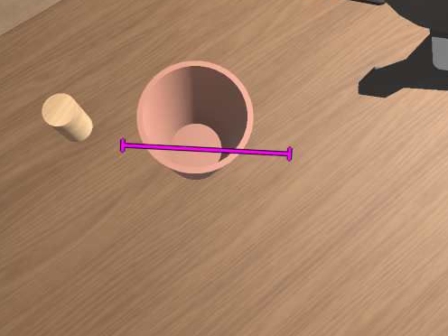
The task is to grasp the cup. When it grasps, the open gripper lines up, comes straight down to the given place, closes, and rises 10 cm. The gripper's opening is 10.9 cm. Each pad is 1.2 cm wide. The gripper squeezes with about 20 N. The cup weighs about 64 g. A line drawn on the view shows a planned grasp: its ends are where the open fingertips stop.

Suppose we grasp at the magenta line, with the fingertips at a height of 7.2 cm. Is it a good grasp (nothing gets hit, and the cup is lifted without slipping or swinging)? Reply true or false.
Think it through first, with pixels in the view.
Open fingertips: (122, 145) and (289, 153)
Way in: clear.
The fingers overlap it by 3.3 cm from their tips.
Width at the pads: 6.1 cm
Once gripped, the pads press on it about 20° from head-on.
Weight: about 64 g
Center of mass: (195, 135), 1.4 cm horizontally from the middle of where it's gripped
The pads can hold that.
Answer: true
